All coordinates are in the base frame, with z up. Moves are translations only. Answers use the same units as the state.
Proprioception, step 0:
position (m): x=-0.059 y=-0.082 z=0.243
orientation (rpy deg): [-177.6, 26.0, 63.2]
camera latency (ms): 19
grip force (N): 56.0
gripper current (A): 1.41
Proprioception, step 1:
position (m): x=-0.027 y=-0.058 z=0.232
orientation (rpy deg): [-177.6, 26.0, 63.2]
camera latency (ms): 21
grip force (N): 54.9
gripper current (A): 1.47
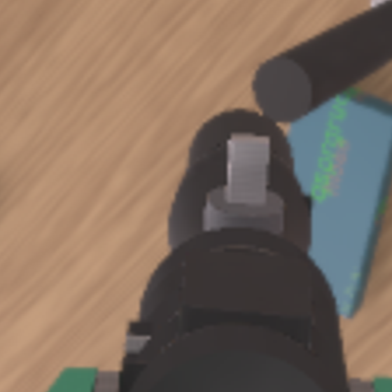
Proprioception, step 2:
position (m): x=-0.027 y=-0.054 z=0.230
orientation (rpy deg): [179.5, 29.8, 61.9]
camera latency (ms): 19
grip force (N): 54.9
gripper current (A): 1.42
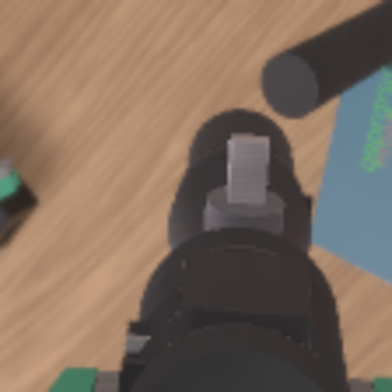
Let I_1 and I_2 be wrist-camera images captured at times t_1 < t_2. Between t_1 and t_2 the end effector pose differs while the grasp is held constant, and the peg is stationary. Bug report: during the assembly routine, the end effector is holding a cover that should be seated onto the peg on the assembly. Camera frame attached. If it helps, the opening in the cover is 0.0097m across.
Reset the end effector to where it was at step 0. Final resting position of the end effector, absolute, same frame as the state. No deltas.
x=-0.059 y=-0.082 z=0.243
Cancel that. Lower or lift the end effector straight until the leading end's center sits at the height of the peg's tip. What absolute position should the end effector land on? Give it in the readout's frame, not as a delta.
x=-0.027 y=-0.054 z=0.212
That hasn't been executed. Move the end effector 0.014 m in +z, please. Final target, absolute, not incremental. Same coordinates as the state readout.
x=-0.027 y=-0.054 z=0.244
